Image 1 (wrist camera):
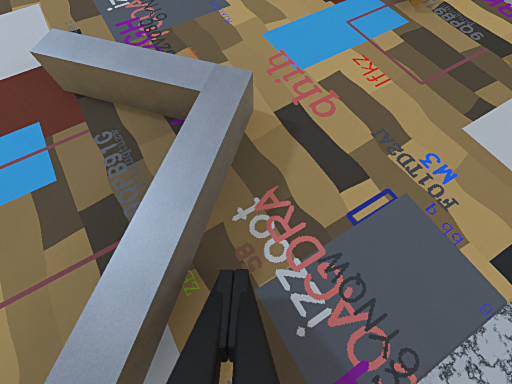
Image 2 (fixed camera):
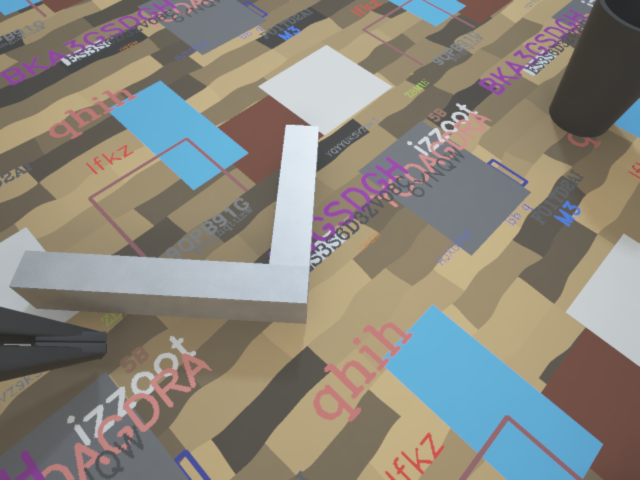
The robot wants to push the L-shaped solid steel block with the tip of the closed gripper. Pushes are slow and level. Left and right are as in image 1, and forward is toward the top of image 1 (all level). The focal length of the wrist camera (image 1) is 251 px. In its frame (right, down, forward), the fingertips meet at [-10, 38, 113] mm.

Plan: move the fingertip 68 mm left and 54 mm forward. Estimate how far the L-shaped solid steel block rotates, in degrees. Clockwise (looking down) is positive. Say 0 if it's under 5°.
25
